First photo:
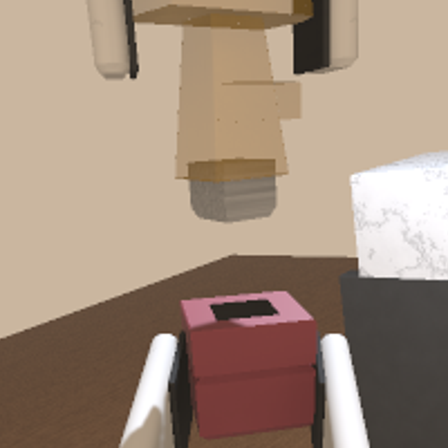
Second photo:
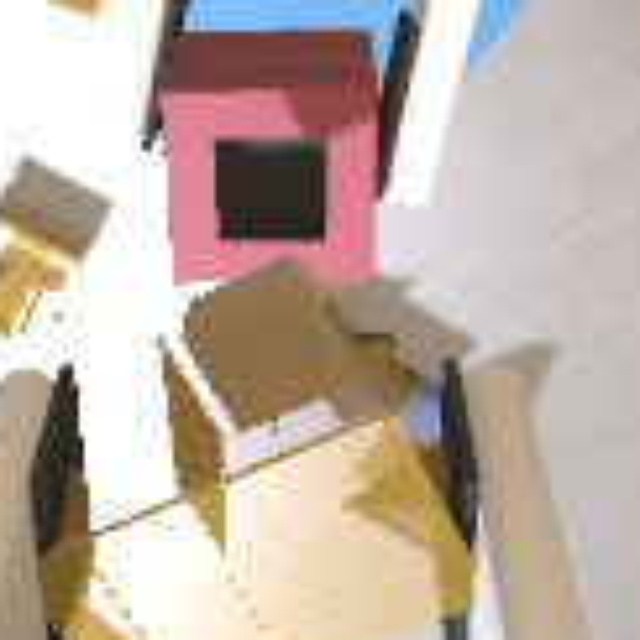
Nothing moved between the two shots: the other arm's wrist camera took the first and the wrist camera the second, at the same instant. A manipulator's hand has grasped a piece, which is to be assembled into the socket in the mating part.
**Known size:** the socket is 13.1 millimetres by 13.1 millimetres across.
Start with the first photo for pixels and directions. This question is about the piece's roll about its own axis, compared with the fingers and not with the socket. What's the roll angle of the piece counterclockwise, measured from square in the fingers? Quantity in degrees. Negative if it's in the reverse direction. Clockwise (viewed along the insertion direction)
26
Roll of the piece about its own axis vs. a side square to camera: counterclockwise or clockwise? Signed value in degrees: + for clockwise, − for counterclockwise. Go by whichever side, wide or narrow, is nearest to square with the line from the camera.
-35
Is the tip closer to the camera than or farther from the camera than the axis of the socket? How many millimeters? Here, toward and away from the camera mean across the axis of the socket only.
farther, 7.2 mm
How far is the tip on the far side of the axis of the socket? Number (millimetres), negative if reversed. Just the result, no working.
7.2
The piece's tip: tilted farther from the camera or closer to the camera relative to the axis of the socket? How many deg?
0°
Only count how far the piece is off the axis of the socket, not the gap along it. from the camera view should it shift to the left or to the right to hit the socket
to the right
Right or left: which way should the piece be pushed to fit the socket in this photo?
It should be pushed to the right.
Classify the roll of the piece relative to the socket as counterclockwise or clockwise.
counterclockwise
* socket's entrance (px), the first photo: (243, 309)
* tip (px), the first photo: (234, 217)
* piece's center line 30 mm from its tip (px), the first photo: (225, 57)
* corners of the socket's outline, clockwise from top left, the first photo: (208, 304), (267, 298), (280, 314), (216, 321)
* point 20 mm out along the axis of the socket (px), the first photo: (237, 211)
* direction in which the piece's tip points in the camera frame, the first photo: [0.04, 0.92, 0.38]
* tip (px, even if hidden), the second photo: (266, 315)
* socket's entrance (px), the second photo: (271, 191)
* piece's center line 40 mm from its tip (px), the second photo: (258, 523)
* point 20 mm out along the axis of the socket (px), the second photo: (268, 264)
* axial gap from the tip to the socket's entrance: 17.9 mm
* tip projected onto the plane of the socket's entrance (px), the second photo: (268, 246)
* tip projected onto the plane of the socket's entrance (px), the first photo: (239, 300)
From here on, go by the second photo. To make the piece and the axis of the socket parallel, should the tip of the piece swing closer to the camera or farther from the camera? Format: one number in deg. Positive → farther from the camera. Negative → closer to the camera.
0
